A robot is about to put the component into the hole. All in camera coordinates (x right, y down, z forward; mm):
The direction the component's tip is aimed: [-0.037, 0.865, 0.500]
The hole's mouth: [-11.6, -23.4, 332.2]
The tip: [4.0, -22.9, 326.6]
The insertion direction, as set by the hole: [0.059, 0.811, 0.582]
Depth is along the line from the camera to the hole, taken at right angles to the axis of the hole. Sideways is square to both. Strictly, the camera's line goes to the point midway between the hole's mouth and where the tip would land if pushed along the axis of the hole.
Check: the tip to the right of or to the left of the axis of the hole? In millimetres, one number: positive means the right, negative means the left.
15.5

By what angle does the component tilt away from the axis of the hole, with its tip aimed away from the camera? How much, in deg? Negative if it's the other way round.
-5

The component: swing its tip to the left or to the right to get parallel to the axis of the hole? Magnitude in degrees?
Right, 6 degrees

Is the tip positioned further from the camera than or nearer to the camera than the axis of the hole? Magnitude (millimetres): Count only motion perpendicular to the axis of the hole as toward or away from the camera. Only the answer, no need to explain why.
Nearer, 5.6 mm
